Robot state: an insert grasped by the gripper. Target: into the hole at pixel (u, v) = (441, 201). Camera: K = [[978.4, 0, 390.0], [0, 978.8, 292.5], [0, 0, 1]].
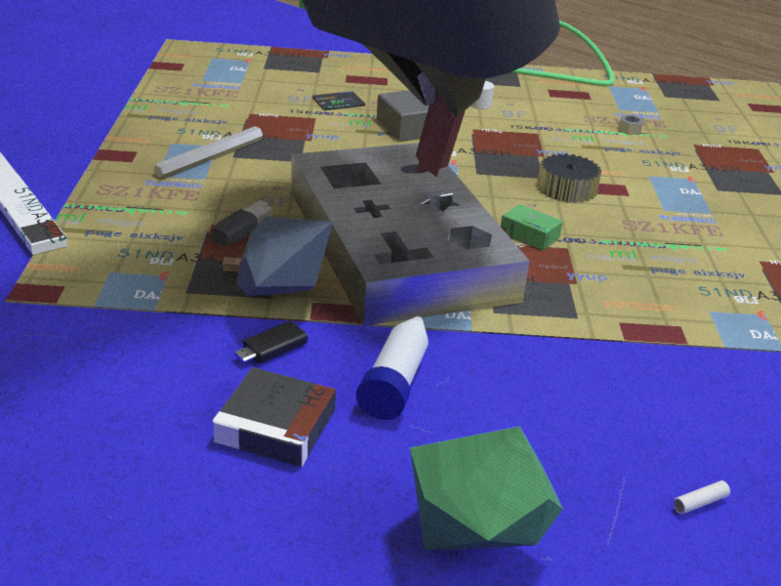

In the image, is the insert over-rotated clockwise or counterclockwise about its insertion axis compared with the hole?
counterclockwise

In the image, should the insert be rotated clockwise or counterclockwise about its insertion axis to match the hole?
clockwise

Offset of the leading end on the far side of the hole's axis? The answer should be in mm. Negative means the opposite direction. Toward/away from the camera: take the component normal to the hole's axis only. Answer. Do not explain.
+18

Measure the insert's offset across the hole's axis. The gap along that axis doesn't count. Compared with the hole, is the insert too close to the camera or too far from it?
Too far

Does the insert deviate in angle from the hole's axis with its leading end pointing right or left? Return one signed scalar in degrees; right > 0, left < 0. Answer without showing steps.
-8

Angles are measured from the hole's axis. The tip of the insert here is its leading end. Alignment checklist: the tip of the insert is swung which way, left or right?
left

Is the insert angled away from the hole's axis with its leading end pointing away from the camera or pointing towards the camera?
away

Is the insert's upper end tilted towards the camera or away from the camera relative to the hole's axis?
towards
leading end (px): [430, 164]
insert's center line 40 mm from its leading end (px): [446, 110]
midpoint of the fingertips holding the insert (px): [451, 102]
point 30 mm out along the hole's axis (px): [446, 151]
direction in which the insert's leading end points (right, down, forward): [-0.17, 0.60, 0.78]
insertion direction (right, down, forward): [-0.07, 0.83, 0.55]
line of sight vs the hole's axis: 62 degrees
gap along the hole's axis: 12 mm
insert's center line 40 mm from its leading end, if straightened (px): [437, 96]
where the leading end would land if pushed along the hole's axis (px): [428, 184]
